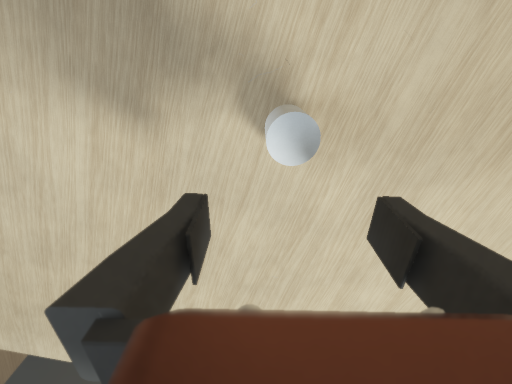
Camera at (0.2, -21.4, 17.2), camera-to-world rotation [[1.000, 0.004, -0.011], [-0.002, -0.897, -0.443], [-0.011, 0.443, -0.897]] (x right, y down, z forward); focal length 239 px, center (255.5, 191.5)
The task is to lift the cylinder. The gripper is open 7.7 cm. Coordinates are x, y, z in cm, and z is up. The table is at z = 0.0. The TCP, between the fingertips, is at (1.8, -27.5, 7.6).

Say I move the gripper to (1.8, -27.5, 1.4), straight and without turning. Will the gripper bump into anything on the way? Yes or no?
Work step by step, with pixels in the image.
Path of the gripper's tip: (290, 216) to (280, 170)
Height above the table: 7.6 cm to 1.4 cm
Nothing is in the way.
Answer: No

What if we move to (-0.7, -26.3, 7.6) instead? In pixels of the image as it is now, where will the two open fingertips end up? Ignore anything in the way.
(154, 193) and (322, 196)
